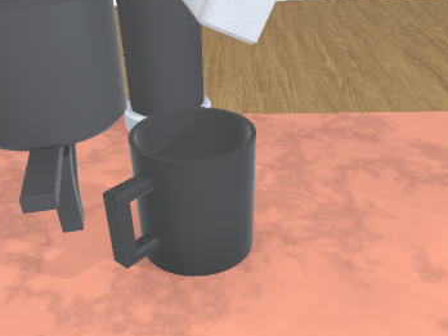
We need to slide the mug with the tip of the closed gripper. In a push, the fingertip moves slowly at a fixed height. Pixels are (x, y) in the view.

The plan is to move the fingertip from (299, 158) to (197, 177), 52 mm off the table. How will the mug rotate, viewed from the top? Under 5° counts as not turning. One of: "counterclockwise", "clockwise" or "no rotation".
no rotation
